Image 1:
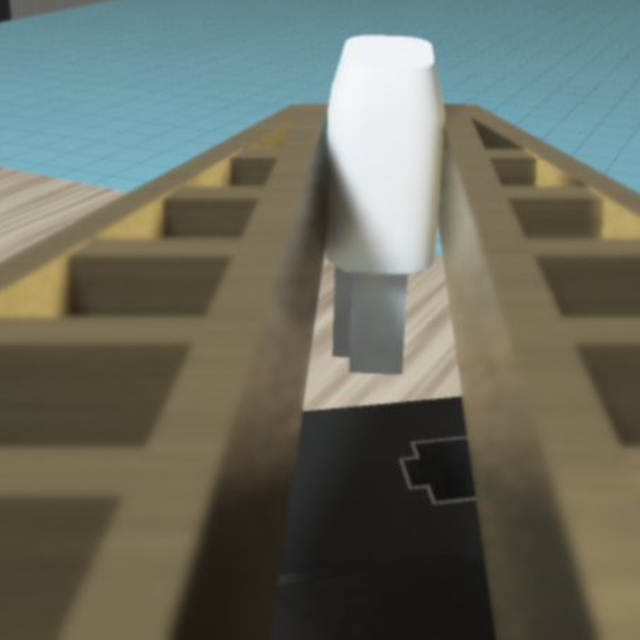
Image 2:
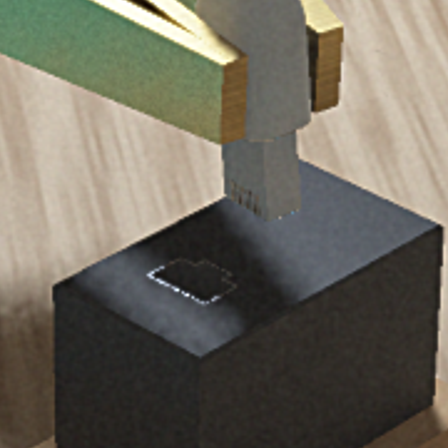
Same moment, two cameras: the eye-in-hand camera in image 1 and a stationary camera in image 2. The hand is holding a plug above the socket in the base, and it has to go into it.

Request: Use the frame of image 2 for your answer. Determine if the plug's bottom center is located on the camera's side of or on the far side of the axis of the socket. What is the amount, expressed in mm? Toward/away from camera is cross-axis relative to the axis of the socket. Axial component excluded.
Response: 1.4 mm to the far side
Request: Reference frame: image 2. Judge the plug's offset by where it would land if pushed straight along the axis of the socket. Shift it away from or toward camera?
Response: Toward
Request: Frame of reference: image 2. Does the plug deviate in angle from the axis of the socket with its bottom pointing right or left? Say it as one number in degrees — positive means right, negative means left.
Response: 5
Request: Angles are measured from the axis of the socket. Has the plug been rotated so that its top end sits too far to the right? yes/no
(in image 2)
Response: no
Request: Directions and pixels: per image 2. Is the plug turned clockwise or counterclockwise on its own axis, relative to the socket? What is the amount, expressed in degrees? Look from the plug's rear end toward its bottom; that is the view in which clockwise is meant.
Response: 10° clockwise
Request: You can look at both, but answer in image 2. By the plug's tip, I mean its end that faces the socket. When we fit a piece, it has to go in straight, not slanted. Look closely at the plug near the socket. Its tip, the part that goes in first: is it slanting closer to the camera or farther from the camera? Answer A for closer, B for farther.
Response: A
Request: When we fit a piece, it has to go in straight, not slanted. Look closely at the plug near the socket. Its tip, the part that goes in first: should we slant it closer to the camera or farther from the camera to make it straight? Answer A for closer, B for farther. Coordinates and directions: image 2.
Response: B
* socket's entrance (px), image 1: (452, 468)
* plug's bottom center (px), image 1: (375, 348)
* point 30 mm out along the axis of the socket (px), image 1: (457, 247)
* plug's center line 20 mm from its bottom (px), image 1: (382, 206)
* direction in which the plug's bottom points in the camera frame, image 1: [-0.04, 0.94, 0.33]
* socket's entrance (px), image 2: (192, 281)
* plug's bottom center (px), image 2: (262, 204)
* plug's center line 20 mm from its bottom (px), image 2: (255, 90)
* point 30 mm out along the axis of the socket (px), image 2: (194, 117)
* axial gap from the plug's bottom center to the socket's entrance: 13.7 mm
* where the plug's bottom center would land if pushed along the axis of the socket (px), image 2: (261, 277)
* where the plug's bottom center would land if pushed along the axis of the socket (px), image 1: (375, 443)
